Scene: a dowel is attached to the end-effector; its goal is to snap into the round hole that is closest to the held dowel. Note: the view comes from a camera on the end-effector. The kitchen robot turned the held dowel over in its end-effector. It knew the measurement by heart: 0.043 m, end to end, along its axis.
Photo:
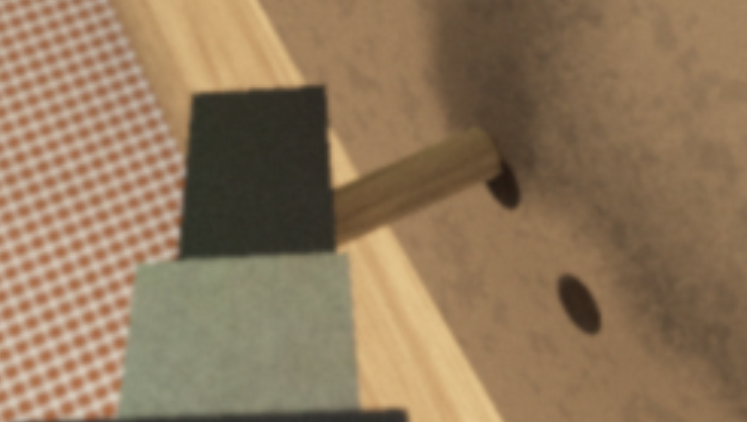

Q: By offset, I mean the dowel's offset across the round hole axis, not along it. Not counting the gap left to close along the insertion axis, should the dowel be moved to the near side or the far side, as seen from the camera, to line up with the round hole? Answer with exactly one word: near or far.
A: far
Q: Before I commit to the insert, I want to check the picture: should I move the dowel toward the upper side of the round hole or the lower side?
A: Move it toward the lower side in the picture.
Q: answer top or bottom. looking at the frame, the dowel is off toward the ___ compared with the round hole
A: top
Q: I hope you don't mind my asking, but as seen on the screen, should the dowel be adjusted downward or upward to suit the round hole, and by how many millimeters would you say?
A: Downward, 3.8 mm
